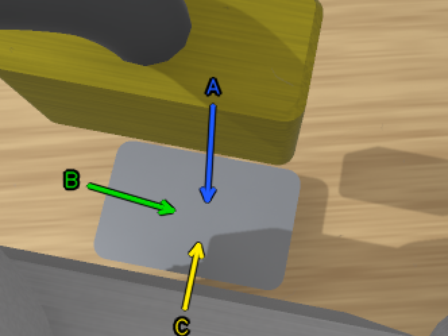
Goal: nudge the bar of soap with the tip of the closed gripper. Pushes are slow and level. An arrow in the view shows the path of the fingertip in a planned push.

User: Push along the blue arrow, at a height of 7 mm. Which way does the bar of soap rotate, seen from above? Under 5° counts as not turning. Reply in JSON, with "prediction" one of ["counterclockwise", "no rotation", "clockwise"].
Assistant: {"prediction": "no rotation"}

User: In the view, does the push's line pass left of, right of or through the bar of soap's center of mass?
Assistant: Through it

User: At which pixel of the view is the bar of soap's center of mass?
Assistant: (202, 218)
